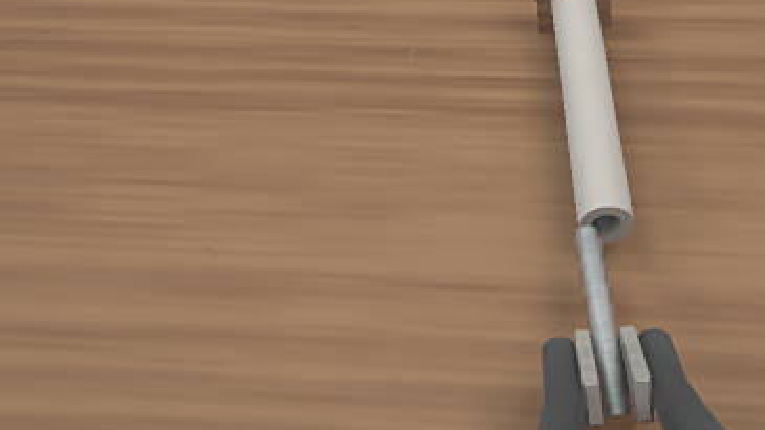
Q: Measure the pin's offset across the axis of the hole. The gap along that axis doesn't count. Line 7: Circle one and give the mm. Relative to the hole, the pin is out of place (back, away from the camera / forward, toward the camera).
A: Forward, toward the camera, 1.1 mm
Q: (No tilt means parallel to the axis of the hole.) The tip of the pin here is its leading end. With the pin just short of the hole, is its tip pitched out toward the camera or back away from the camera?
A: Back away from the camera
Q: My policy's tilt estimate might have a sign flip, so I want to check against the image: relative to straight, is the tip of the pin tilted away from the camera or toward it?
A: The tip is tilted away from the camera.
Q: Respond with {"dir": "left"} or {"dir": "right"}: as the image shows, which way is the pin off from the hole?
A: {"dir": "left"}
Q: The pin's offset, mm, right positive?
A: -3.2 mm
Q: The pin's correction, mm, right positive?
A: 3.2 mm
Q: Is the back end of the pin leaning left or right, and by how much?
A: Right, 2°
